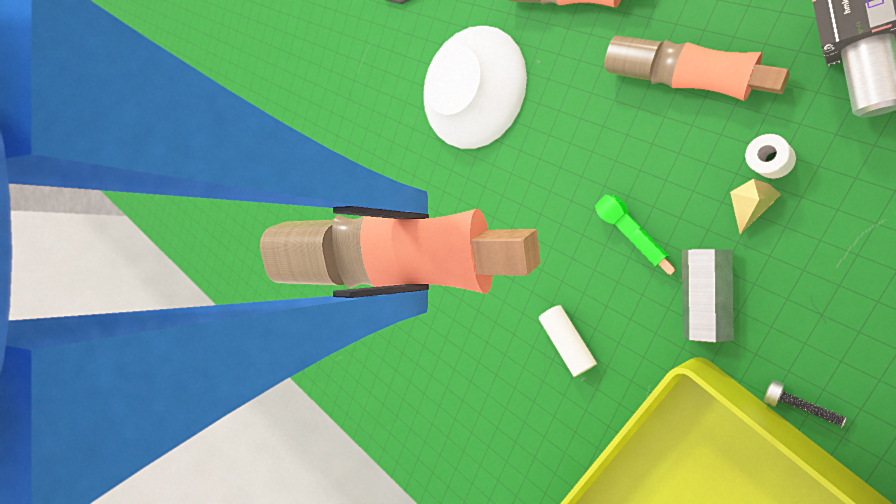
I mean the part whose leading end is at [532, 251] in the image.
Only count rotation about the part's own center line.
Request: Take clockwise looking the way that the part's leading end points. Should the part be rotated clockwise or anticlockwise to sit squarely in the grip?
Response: Anticlockwise
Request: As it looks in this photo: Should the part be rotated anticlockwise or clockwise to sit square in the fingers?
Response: Clockwise
